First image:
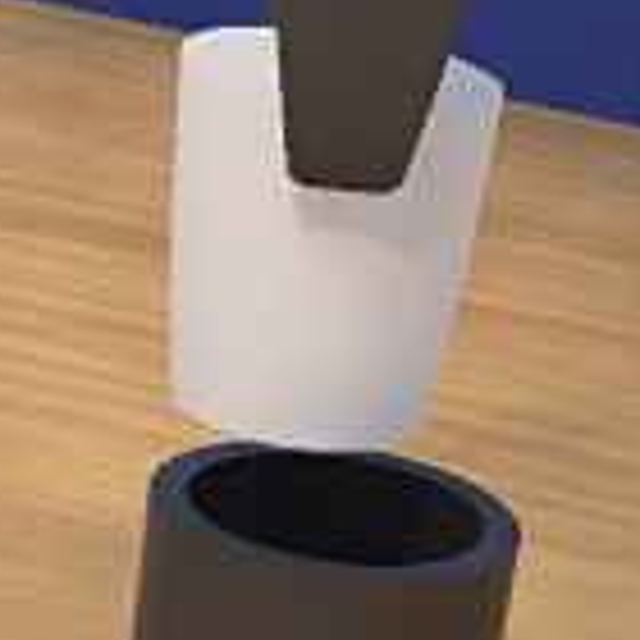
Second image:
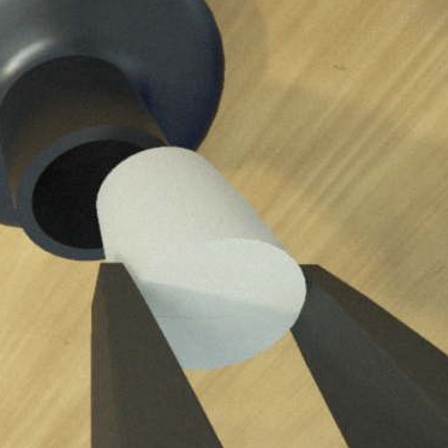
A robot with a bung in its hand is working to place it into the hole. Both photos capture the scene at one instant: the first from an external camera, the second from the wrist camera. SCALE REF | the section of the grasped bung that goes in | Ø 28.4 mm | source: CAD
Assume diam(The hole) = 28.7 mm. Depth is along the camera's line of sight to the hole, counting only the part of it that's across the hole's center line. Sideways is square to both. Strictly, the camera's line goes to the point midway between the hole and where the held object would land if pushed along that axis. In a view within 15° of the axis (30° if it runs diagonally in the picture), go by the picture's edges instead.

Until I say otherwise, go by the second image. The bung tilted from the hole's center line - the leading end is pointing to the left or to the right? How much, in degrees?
0°
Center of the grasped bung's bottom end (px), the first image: [296, 405]
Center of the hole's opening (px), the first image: [336, 507]
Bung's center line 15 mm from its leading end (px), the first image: [317, 256]
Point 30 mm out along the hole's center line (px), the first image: [380, 200]
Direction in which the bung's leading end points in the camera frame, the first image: [-0.14, 0.90, 0.41]
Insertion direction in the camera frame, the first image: [-0.14, 0.90, 0.41]
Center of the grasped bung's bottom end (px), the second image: [157, 198]
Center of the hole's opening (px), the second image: [98, 196]
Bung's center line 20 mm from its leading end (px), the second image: [188, 259]
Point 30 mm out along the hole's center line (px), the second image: [136, 289]
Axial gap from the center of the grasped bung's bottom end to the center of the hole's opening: 6 mm
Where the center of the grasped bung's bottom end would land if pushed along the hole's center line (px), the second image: [148, 181]
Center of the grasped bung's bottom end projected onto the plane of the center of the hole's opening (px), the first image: [288, 465]

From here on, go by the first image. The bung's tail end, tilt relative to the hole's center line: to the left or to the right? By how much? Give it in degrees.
0°
